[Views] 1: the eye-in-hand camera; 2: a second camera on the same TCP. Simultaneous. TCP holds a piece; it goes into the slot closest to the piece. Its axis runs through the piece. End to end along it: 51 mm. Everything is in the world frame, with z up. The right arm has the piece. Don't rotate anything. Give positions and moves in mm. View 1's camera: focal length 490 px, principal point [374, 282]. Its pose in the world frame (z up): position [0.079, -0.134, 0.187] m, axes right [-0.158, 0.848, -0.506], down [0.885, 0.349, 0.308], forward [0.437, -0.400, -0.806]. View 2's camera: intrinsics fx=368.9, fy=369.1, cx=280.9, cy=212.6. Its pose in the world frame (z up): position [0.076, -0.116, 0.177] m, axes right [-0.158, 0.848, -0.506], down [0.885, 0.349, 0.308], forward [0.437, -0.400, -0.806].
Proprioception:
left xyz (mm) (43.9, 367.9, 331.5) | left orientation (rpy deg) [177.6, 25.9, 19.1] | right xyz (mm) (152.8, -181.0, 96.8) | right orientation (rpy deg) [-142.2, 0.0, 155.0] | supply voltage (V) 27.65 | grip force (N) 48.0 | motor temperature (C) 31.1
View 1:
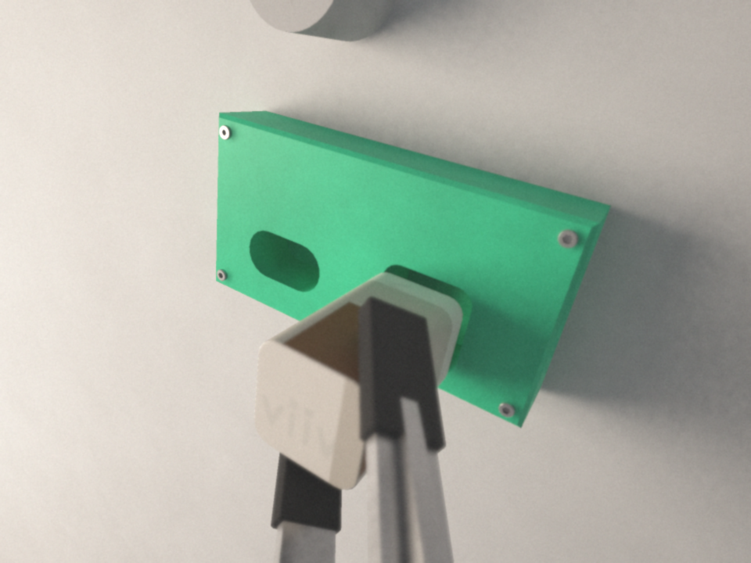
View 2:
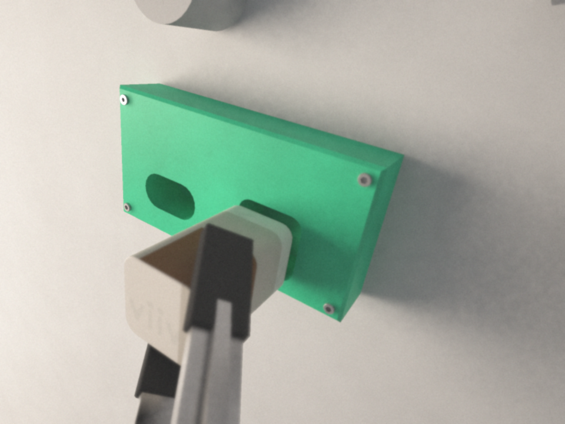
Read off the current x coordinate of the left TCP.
43.9 mm
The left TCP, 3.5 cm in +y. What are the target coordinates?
(43.9, 402.9, 331.5)
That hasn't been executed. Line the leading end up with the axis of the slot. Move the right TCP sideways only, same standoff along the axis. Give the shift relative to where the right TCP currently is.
(0.0, -0.2, 0.0)
